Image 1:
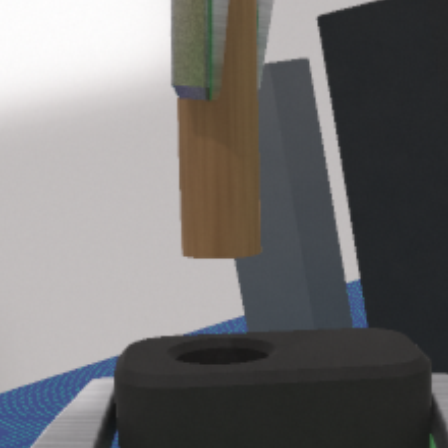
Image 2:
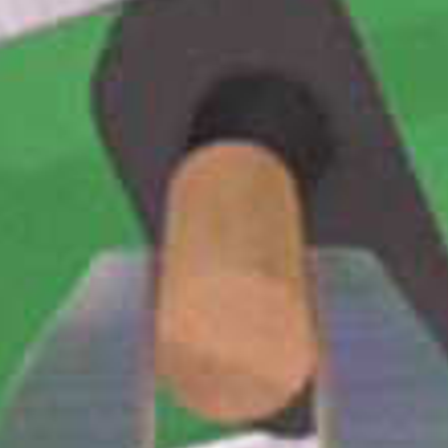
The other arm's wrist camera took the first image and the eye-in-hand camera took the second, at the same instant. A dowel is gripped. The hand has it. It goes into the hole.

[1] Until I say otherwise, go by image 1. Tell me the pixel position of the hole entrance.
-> (221, 350)
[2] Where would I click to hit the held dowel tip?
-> (221, 252)
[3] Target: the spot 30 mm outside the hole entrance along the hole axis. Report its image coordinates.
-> (215, 123)
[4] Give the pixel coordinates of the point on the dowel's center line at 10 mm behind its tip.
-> (219, 174)
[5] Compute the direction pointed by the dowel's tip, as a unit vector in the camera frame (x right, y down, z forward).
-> [0.02, 0.97, 0.24]
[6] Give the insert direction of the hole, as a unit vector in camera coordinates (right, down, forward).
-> [0.02, 0.97, 0.24]
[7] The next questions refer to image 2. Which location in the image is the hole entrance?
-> (260, 147)
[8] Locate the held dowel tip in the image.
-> (232, 203)
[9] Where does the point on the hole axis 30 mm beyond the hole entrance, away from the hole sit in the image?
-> (267, 245)
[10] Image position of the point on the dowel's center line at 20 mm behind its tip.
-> (233, 278)
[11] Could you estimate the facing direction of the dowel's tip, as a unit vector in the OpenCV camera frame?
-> [-0.03, -0.26, 0.96]
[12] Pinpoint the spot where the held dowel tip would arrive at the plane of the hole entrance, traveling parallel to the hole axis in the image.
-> (232, 162)
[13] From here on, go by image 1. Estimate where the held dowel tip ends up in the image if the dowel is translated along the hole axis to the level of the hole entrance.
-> (225, 355)
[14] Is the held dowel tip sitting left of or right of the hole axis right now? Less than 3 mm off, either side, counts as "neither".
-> neither
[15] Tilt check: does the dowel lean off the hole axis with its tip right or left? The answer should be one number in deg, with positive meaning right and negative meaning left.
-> 0
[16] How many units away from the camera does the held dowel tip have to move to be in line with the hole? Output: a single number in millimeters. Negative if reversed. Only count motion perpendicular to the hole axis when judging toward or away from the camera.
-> +2.8
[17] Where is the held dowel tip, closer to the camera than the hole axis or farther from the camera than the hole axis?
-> closer
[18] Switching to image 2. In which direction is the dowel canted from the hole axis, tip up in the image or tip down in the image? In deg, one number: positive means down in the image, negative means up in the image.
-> 0
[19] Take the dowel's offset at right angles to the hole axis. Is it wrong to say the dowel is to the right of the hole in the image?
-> Yes
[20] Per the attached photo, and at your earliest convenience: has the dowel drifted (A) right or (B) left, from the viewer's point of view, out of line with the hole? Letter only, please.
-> B
